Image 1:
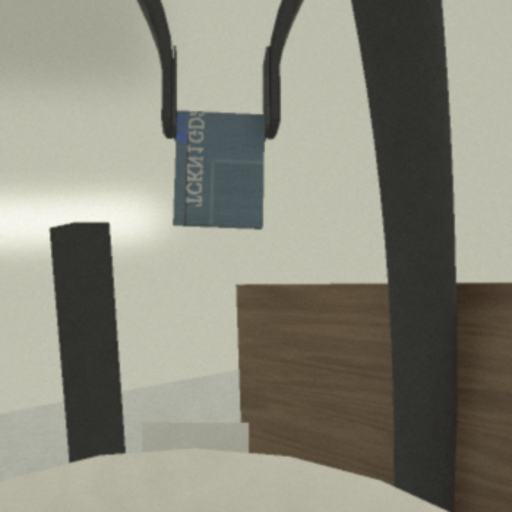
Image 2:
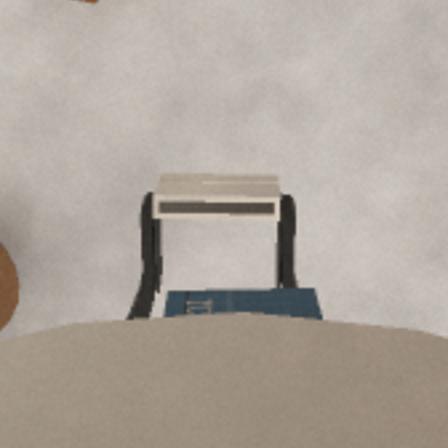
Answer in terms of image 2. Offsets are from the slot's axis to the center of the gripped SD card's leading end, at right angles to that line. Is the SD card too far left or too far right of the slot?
right
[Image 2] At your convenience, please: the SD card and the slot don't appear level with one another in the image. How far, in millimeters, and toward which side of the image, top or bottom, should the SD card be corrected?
Toward the top, 2 mm
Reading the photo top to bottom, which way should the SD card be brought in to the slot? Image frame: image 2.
Toward the top
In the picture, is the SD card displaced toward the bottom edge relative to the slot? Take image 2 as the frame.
Yes
